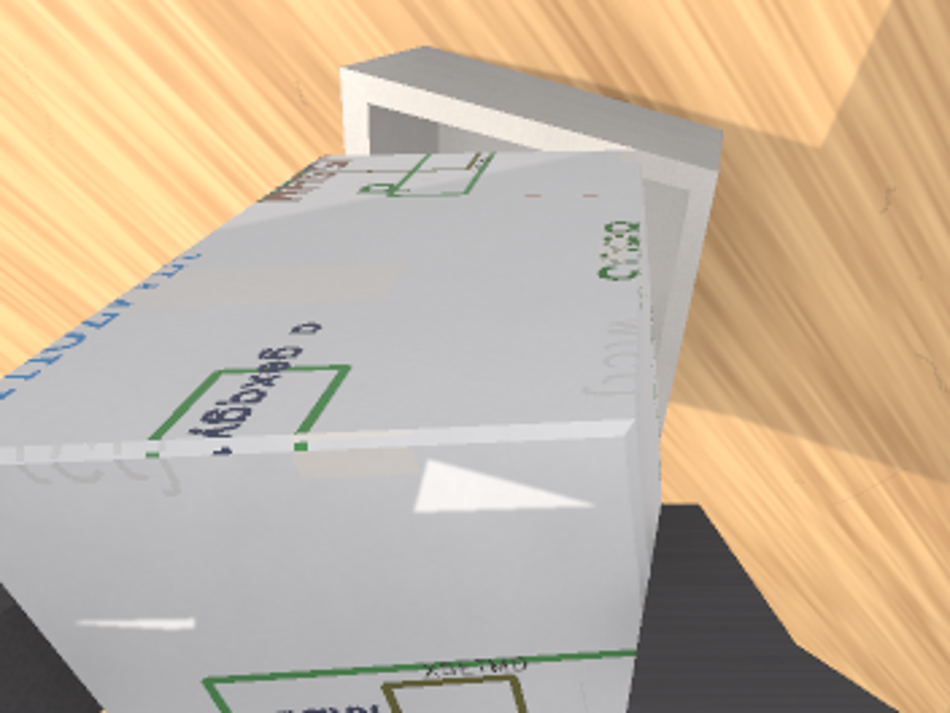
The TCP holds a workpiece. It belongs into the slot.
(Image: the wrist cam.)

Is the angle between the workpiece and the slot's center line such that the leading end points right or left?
left
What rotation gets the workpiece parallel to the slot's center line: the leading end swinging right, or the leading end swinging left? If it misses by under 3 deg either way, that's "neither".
right
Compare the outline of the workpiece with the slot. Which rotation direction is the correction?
Clockwise
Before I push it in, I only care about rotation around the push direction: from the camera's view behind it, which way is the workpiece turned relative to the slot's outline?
Counterclockwise
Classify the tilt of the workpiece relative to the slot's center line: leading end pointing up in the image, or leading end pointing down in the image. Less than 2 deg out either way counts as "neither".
neither
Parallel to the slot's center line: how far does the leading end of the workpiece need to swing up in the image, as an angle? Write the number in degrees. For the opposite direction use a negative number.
-1
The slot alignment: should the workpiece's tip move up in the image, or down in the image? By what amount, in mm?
2 mm down
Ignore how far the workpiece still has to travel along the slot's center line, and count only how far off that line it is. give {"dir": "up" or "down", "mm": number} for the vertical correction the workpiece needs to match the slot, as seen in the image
{"dir": "down", "mm": 2}
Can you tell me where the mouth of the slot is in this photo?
[521, 302]
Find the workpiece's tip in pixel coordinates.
[512, 304]
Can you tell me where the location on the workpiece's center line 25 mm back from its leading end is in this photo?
[490, 366]
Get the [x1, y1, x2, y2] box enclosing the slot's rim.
[367, 102, 690, 453]
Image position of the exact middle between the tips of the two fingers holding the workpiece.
[420, 549]
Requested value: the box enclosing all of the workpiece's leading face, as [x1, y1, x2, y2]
[331, 154, 654, 427]
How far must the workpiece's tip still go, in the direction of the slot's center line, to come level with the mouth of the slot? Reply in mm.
7 mm
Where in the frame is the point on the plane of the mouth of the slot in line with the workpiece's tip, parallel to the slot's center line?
[521, 291]
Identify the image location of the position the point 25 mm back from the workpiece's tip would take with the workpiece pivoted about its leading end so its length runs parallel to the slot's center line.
[472, 363]
